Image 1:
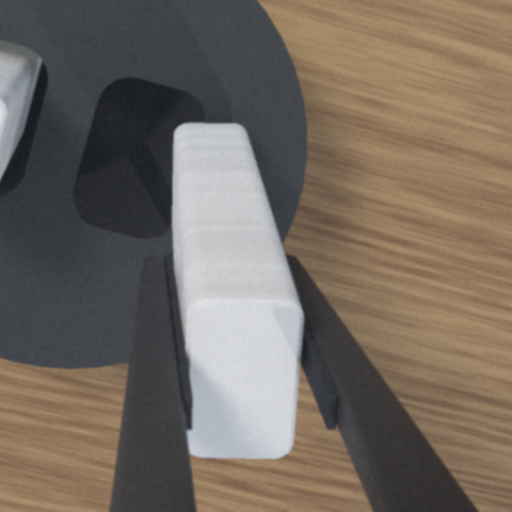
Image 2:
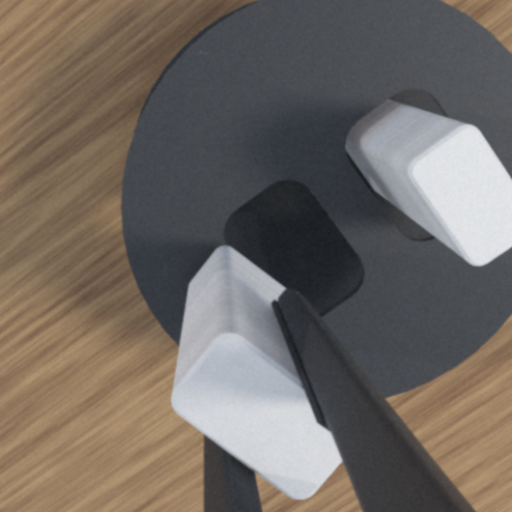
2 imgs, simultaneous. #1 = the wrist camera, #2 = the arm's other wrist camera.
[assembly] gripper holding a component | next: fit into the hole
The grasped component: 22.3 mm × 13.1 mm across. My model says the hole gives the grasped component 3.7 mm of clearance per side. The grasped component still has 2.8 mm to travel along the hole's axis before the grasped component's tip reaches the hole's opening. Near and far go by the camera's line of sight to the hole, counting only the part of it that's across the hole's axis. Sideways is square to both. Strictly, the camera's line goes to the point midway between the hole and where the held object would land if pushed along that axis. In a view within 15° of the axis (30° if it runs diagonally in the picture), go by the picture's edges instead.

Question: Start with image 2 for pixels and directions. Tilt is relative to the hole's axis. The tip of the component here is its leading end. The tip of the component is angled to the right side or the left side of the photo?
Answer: It is angled to the right side.

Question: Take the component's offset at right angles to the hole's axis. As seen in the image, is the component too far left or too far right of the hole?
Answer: Too far left

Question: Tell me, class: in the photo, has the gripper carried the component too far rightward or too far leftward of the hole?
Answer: It has carried it too far leftward.

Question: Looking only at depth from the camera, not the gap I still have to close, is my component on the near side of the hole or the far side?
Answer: It's on the far side.

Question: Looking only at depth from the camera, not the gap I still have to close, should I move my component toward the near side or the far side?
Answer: Toward the near side.

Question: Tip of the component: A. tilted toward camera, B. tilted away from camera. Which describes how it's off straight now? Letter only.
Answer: B

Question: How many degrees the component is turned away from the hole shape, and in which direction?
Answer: 16° counterclockwise

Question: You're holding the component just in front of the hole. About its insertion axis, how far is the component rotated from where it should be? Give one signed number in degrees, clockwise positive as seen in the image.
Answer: -16°

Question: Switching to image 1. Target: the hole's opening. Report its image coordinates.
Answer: [138, 160]

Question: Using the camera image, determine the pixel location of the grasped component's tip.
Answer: [208, 179]

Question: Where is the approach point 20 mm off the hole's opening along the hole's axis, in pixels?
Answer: [141, 196]

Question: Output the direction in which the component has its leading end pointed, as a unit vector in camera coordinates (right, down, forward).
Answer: [0.03, -0.33, 0.94]

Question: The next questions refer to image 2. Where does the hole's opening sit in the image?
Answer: [294, 253]

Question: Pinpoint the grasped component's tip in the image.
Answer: [246, 298]

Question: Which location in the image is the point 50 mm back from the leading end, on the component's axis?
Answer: [262, 401]

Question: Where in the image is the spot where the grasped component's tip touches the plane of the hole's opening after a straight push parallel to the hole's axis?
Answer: [245, 293]

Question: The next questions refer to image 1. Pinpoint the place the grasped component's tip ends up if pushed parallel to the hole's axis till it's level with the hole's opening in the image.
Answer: [207, 174]
